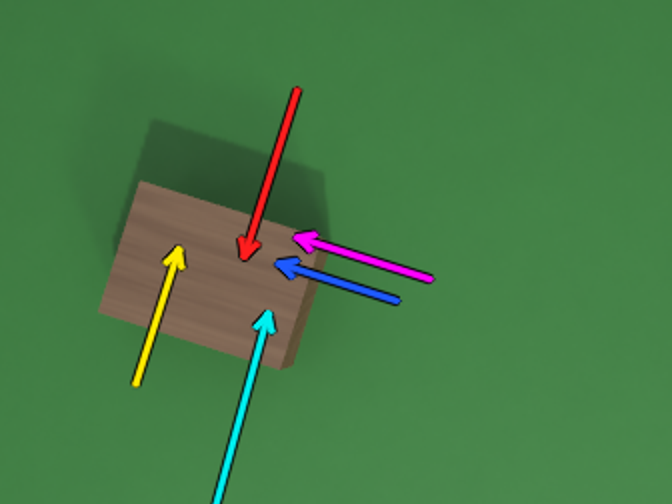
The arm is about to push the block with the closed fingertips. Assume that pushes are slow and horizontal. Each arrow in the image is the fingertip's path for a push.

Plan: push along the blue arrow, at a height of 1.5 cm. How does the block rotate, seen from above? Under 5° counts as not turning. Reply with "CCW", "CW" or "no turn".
CCW
